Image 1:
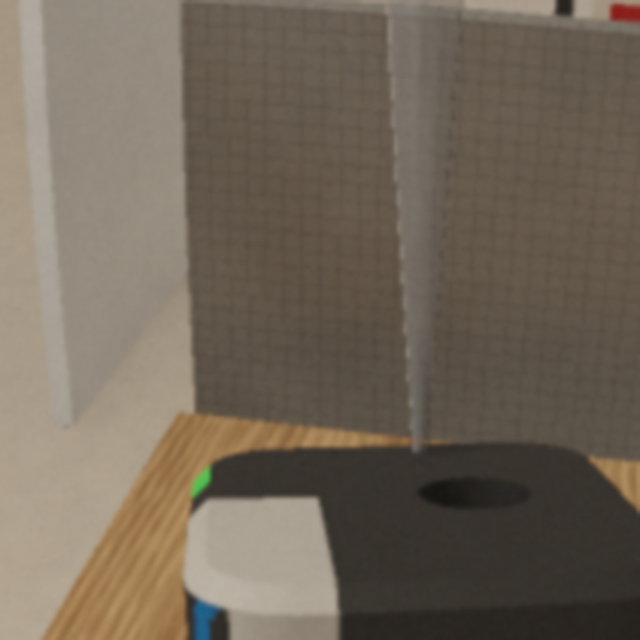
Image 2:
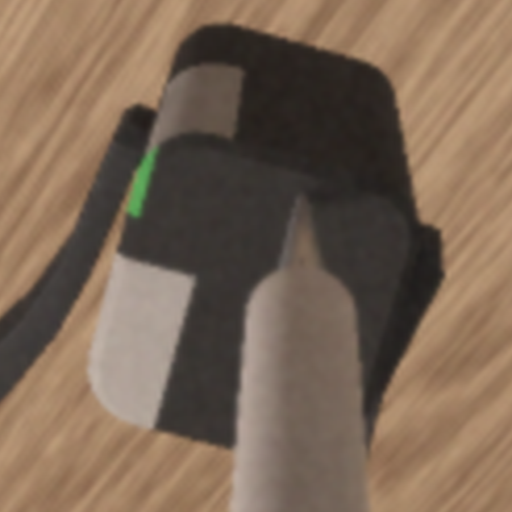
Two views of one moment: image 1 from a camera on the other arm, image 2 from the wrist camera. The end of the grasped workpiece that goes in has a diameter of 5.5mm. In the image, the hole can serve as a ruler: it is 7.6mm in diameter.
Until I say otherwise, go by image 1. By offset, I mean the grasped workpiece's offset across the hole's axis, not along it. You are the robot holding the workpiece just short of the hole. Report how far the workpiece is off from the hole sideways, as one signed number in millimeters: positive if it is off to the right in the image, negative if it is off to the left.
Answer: -3.8 mm
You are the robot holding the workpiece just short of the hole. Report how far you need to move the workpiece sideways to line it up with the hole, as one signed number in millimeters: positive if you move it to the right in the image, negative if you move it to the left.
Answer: +3.8 mm
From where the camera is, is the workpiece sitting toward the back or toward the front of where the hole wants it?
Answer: back
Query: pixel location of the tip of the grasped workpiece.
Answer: (420, 450)
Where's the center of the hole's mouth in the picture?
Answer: (474, 492)
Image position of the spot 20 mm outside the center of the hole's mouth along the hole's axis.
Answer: (478, 190)
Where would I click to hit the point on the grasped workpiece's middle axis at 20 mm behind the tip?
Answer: (422, 177)
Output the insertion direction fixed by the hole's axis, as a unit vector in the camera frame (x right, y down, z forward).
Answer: [-0.01, 0.99, 0.16]
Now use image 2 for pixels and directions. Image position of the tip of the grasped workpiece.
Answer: (302, 199)
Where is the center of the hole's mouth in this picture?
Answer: (293, 303)
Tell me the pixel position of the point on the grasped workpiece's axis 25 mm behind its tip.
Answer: (301, 280)
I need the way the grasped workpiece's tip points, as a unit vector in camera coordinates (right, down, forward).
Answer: [-0.07, -0.28, 0.96]
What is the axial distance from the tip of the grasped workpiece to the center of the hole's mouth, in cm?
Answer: 0.01
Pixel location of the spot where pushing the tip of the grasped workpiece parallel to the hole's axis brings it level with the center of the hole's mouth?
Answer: (302, 199)
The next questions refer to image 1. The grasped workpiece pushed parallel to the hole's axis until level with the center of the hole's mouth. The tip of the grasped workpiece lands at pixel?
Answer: (420, 452)
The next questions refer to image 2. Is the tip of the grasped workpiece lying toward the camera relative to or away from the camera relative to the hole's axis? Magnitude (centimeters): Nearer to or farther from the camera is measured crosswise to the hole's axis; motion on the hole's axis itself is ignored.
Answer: 1.11 cm toward
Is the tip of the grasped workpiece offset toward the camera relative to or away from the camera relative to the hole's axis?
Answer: toward
